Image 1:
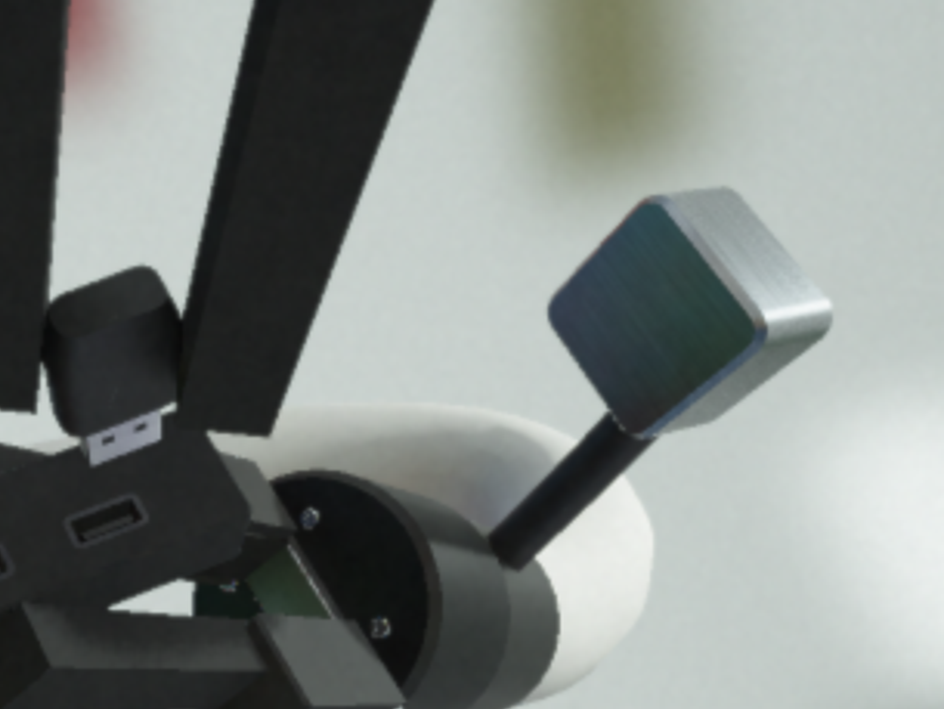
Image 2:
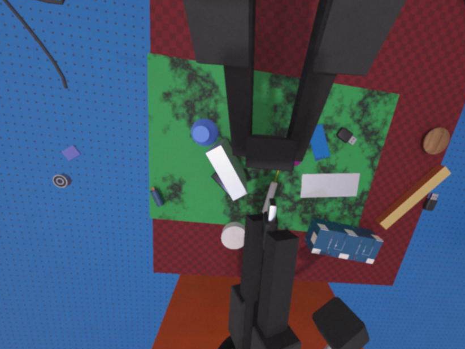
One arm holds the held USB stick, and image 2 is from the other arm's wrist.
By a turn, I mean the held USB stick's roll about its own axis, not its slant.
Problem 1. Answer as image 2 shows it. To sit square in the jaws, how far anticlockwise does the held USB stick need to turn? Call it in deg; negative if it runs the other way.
+26

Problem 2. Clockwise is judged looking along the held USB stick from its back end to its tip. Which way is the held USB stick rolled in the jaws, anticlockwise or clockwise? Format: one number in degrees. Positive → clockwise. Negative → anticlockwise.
-26

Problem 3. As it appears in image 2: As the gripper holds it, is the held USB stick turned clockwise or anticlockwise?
Clockwise

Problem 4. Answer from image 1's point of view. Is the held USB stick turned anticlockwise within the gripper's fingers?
Yes
